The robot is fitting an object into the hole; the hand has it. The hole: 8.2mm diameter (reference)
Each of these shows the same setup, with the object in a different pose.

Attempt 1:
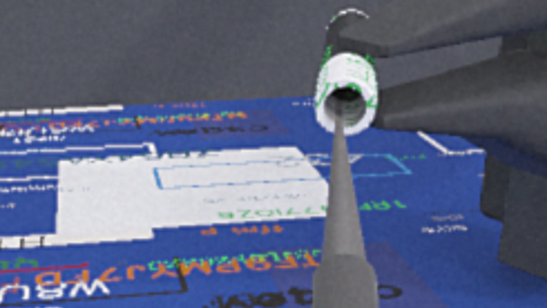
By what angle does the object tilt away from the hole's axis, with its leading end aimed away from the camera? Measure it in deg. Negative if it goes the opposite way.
-4
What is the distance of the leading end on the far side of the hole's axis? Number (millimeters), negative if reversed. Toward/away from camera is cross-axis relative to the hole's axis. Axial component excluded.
1.4
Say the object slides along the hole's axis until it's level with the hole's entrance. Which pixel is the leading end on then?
(339, 114)

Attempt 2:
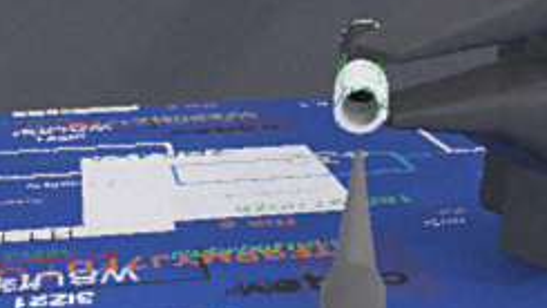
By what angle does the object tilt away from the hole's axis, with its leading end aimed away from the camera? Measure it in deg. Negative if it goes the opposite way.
0
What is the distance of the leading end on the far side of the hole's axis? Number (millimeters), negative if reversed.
0.0
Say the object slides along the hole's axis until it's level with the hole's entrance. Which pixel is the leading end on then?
(360, 108)

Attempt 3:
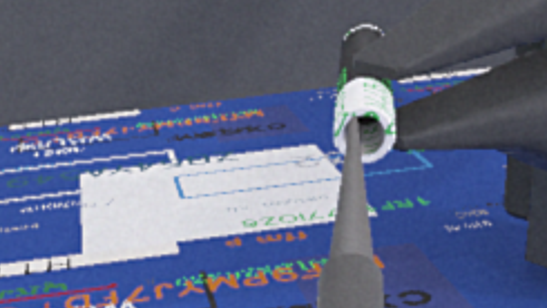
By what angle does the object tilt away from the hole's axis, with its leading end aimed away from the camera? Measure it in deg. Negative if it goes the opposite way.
-3
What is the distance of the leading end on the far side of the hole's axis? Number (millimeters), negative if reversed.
-4.1
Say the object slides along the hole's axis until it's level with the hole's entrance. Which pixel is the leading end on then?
(353, 114)

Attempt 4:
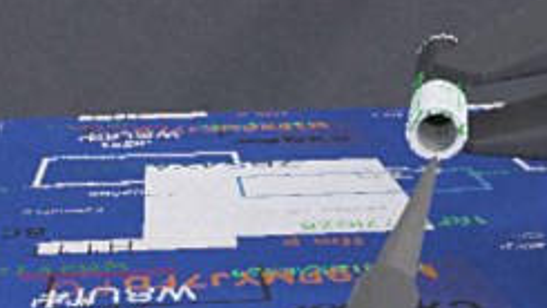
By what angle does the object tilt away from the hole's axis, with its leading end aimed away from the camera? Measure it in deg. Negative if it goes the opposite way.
0
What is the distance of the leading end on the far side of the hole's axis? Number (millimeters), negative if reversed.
0.6
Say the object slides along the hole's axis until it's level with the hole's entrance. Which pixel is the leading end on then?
(436, 136)

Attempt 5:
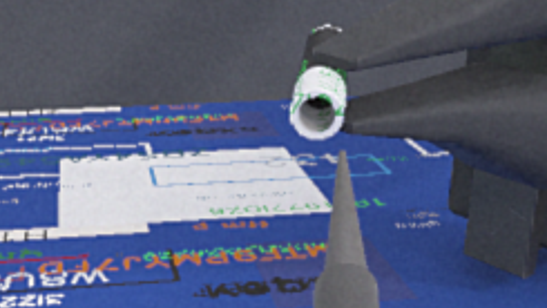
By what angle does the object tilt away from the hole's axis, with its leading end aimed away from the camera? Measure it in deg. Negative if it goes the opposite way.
0
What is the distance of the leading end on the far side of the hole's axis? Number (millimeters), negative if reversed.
-2.1
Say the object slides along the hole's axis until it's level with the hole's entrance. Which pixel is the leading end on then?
(345, 108)

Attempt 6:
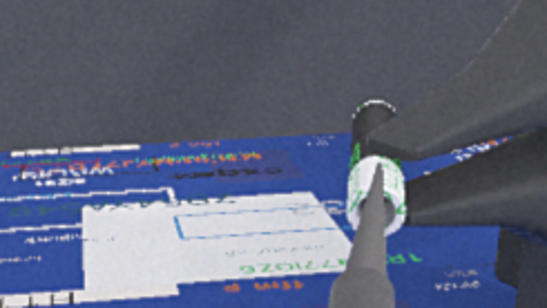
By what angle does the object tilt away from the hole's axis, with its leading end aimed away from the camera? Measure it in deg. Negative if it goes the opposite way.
2
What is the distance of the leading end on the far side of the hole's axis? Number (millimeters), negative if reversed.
-13.0
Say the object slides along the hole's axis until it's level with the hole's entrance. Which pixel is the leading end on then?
(379, 151)

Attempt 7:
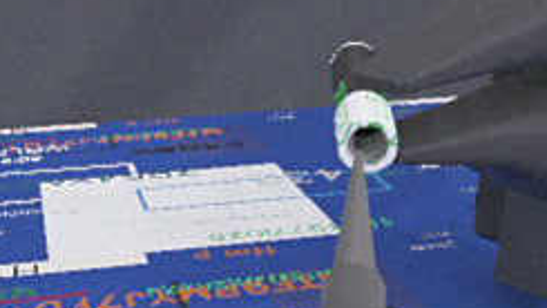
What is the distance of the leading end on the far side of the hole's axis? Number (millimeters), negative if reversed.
-0.6
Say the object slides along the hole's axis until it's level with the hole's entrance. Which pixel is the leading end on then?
(357, 144)

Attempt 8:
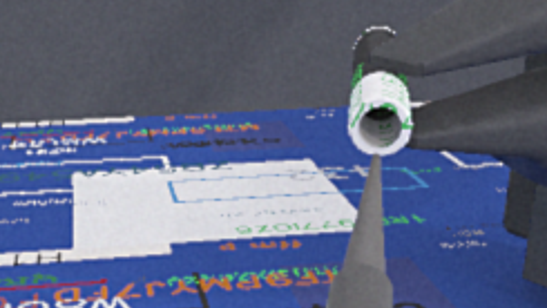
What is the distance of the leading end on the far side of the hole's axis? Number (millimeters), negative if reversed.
5.3
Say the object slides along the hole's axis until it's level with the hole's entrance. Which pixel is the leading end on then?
(376, 154)
